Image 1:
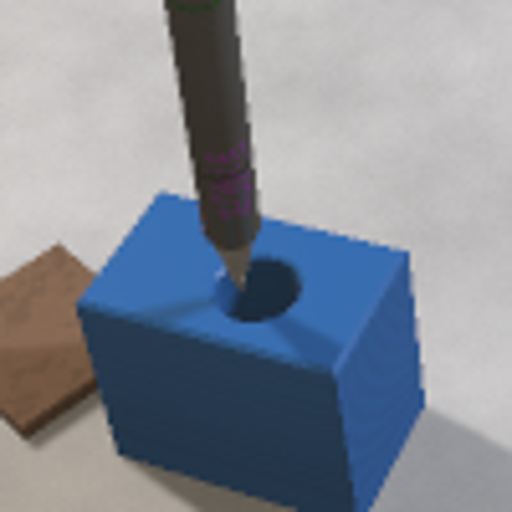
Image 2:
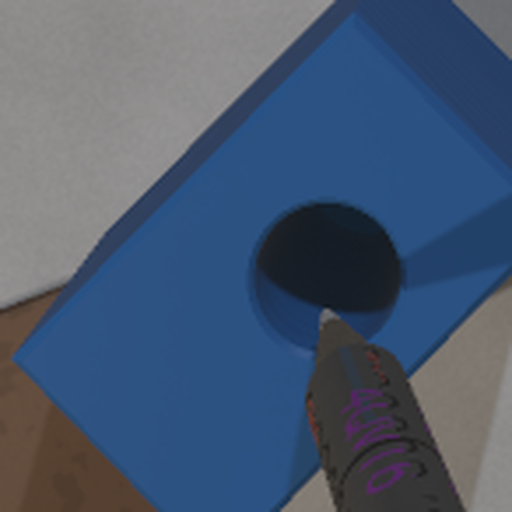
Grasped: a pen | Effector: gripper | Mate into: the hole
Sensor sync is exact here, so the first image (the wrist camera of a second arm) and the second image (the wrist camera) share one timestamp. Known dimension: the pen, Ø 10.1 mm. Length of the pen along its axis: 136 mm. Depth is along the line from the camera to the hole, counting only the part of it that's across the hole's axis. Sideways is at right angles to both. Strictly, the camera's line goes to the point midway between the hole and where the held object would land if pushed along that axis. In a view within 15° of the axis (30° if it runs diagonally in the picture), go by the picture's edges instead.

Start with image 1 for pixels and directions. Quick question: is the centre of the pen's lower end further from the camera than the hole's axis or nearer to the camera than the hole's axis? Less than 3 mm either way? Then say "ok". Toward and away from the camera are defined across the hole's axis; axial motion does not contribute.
ok

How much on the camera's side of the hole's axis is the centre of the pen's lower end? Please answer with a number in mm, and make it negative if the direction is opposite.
1

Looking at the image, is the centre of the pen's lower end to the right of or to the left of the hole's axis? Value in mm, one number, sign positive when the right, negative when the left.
-3

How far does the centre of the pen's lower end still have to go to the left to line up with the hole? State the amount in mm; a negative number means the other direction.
-3

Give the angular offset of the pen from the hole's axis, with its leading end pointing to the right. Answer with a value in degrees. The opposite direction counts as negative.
-2

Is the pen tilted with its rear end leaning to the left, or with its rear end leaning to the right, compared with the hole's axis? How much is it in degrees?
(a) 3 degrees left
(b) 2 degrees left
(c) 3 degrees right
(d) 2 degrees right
d

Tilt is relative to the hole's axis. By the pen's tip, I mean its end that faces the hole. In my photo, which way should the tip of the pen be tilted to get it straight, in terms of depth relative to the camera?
Toward the camera

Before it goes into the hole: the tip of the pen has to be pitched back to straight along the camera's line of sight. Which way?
Toward the lens

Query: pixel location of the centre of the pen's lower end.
(240, 287)

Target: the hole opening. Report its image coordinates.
(256, 287)

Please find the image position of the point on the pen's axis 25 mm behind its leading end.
(229, 214)

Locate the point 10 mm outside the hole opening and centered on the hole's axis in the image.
(249, 248)

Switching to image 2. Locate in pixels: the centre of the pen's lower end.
(326, 313)

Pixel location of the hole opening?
(326, 279)

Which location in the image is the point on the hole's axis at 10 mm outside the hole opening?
(314, 313)

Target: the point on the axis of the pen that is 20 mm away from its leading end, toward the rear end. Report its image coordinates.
(354, 388)

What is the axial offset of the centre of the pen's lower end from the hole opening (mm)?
1

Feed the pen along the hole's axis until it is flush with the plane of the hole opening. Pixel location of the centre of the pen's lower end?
(328, 308)

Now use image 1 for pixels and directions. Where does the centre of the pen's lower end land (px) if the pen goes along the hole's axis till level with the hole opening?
(241, 293)
